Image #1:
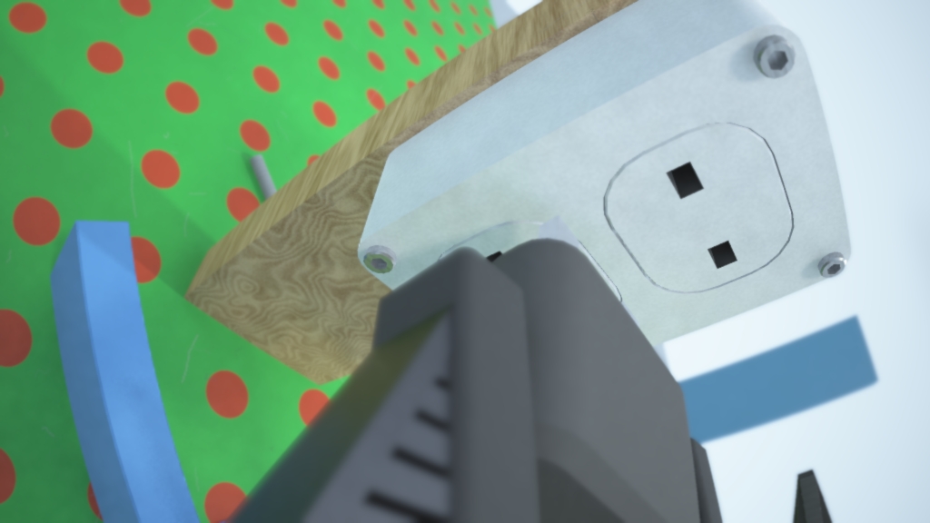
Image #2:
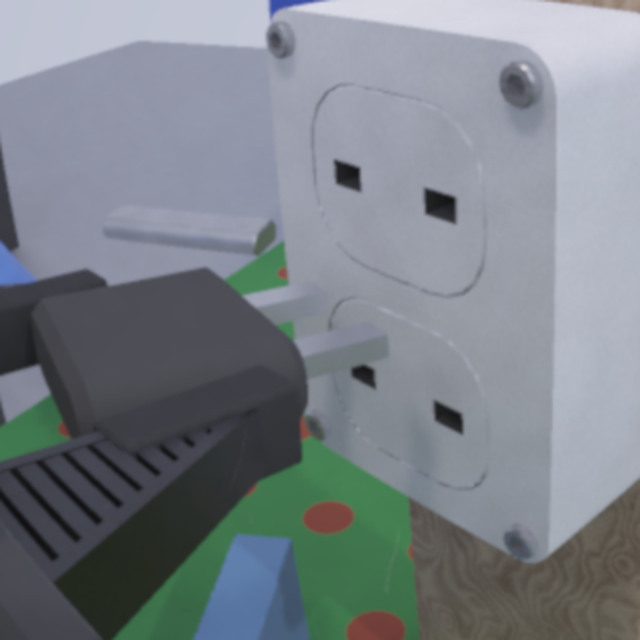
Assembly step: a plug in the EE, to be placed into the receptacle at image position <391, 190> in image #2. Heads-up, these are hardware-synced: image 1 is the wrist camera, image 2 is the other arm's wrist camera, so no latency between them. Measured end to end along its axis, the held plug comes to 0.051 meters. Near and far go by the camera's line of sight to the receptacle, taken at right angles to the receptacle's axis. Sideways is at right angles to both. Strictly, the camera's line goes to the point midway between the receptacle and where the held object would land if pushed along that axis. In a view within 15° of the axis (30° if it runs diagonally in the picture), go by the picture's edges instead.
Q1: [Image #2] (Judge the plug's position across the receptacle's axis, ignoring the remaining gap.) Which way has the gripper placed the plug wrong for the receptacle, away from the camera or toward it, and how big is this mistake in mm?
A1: Away from the camera, 16 mm.
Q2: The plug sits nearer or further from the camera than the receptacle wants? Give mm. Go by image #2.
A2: Further, 16 mm.
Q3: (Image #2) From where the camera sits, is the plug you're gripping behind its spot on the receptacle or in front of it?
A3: Behind
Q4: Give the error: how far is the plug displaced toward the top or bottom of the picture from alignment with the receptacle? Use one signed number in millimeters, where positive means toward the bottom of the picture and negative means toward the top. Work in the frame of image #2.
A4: +17 mm
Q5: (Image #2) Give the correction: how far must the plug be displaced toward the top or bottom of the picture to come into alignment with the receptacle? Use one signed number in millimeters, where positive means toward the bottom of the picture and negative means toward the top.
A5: -17 mm
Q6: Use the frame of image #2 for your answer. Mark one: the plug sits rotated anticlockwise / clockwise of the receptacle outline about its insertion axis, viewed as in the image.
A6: anticlockwise
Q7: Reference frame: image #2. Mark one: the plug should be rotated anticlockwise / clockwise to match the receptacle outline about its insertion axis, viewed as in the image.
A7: clockwise
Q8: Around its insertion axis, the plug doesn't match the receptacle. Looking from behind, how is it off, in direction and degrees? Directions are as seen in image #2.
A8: Counter-clockwise by 3°
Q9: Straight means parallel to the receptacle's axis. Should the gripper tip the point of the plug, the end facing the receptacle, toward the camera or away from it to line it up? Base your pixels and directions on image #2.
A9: Away from it
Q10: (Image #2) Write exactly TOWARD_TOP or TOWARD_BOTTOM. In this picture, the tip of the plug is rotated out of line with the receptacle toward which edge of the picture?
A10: TOWARD_BOTTOM
